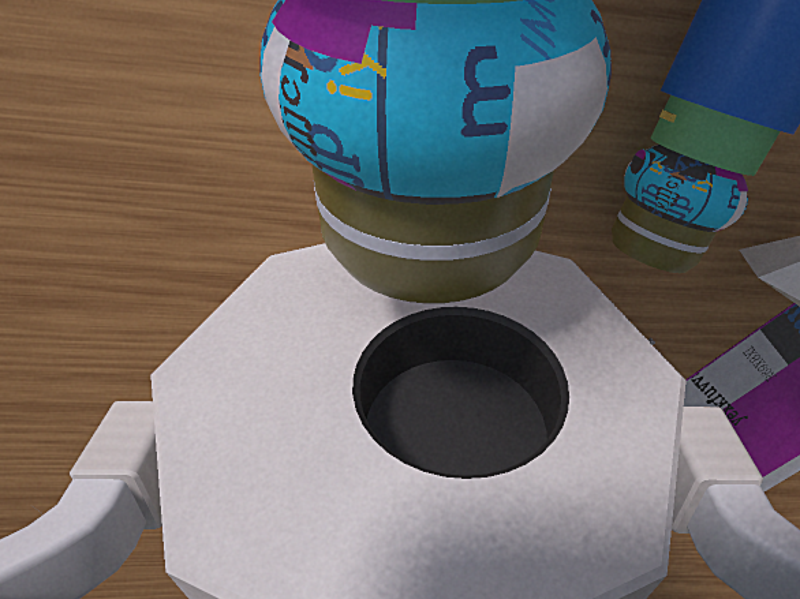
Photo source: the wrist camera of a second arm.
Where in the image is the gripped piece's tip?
[430, 240]

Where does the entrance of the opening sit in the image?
[460, 380]

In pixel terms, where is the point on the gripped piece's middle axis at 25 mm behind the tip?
[435, 44]

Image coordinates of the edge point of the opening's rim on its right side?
[561, 386]

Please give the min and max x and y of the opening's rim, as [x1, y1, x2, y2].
[359, 311, 562, 470]

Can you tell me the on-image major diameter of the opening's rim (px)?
203 px

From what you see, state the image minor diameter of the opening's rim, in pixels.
159 px

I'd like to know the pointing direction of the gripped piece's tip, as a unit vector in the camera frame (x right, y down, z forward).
[-0.02, 0.70, 0.71]

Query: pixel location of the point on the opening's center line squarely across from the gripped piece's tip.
[468, 292]

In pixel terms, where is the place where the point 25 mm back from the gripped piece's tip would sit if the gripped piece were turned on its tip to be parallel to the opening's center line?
[435, 44]

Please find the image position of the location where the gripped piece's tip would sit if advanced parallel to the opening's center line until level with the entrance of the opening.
[428, 328]

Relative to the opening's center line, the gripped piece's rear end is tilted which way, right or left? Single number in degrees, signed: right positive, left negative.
0

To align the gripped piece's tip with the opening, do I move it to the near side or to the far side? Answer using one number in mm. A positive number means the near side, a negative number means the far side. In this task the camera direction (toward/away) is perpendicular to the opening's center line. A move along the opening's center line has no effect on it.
+10.2

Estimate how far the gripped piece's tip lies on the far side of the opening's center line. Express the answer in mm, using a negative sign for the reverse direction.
+10.2

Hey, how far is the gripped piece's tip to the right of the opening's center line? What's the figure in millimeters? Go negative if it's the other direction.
-5.3
